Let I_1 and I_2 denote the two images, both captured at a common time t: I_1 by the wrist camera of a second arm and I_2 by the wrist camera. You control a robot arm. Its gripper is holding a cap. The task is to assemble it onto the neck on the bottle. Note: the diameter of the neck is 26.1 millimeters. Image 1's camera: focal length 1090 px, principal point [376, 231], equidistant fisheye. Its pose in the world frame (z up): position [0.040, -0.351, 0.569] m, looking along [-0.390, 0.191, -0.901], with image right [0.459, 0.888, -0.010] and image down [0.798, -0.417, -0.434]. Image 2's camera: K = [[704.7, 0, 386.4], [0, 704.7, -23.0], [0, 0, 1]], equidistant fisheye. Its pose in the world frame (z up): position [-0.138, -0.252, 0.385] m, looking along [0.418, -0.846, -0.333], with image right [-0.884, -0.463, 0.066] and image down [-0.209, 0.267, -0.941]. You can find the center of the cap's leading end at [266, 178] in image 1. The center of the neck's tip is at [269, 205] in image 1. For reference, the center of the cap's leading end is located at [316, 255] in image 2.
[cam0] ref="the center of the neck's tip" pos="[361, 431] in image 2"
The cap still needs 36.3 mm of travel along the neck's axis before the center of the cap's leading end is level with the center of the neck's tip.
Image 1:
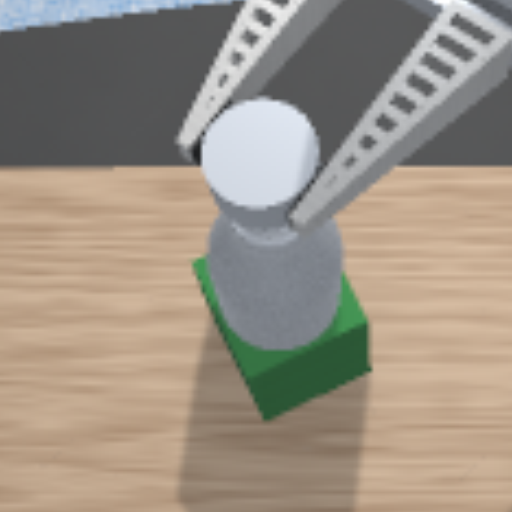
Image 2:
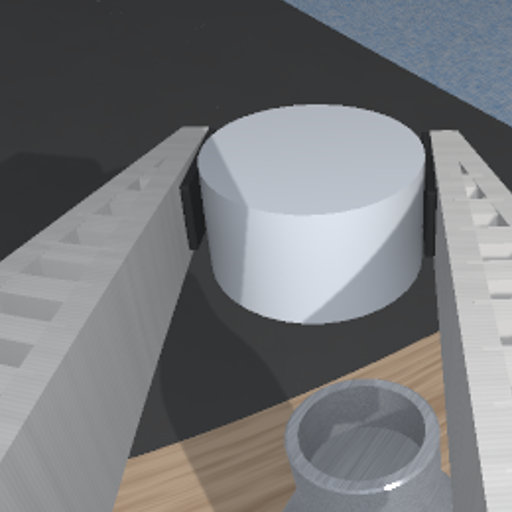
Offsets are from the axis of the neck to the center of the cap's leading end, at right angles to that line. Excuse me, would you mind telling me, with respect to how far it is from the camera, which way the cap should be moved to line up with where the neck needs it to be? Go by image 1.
Farther from the camera
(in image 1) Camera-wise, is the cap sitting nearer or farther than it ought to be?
nearer
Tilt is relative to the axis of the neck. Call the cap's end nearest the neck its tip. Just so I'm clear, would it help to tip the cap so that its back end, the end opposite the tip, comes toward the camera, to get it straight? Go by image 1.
Yes
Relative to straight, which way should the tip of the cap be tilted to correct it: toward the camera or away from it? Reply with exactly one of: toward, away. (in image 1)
away
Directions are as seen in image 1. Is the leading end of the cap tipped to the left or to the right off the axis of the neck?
Right
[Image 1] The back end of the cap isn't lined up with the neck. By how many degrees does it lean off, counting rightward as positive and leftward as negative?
-3°
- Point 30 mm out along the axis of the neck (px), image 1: [266, 168]
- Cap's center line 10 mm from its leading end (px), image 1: [262, 163]
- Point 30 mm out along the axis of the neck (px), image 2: [342, 305]
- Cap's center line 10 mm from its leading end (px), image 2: [313, 197]
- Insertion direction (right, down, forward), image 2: [0.07, 0.96, 0.27]
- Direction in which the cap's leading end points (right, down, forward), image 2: [0.00, 0.97, 0.25]
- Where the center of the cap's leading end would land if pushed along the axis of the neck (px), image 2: [342, 413]
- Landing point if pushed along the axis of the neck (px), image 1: [270, 222]
